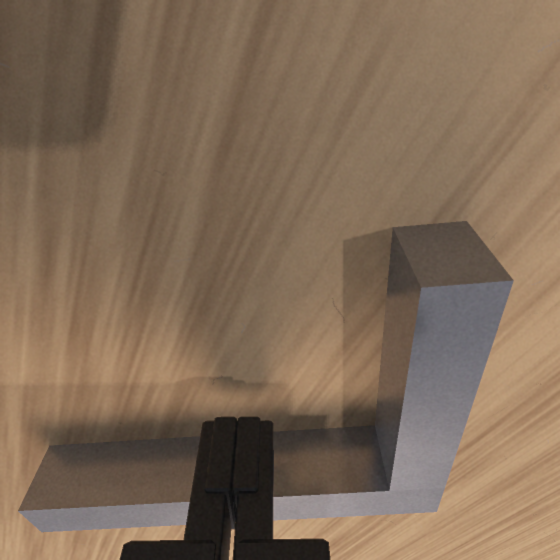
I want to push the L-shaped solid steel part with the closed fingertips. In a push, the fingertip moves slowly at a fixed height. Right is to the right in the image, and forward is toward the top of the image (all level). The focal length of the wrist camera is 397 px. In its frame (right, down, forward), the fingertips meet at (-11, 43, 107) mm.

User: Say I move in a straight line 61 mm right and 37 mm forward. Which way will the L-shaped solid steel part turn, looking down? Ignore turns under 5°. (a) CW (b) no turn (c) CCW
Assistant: a

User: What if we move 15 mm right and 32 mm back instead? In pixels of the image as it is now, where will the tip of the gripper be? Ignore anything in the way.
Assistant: (292, 493)
